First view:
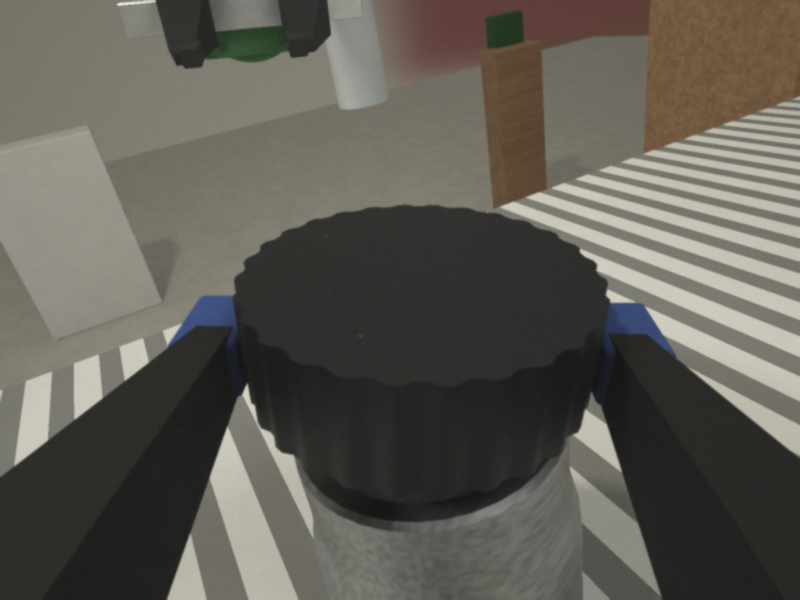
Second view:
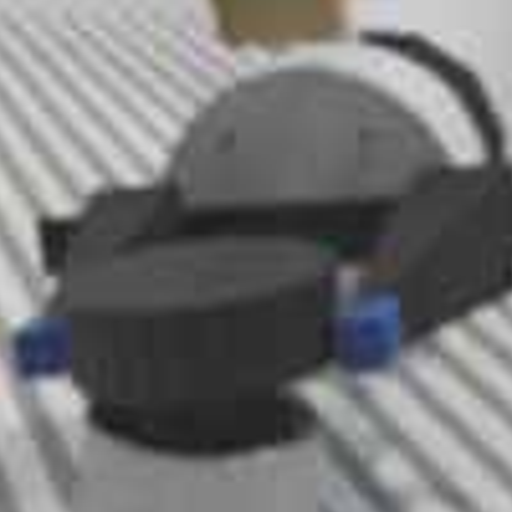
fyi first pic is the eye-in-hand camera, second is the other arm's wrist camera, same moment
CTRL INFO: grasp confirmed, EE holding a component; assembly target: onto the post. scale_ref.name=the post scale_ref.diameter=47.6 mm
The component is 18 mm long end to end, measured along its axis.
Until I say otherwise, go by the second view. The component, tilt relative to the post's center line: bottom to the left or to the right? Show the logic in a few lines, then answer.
Bottom at (204, 361)
10 mm back along its center line: (199, 311)
If it were straight, that would be at (206, 312)
The difference has a component of 7.8 px to the left
At about 5.22 px/mm, that's 7.8 / 5.22 = 1.5 mm
Its tail end leans asin(1.5 / 10) = 9° that way, so its bottom points to the right
Final answer: right

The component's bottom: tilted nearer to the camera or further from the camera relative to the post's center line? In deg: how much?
3 degrees nearer

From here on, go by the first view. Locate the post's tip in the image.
(426, 412)

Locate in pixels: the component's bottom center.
(417, 366)

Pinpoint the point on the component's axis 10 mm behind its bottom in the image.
(418, 314)

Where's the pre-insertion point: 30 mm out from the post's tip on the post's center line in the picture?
(398, 258)

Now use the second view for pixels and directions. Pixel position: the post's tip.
(202, 411)

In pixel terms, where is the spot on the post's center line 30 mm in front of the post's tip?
(208, 262)

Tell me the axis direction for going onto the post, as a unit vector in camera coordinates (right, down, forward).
[-0.03, 0.90, 0.44]

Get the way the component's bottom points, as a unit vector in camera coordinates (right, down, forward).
[0.12, 0.92, 0.38]

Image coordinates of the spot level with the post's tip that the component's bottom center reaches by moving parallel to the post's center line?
(202, 411)

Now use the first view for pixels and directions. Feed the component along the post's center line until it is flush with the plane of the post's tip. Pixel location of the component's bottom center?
(426, 413)
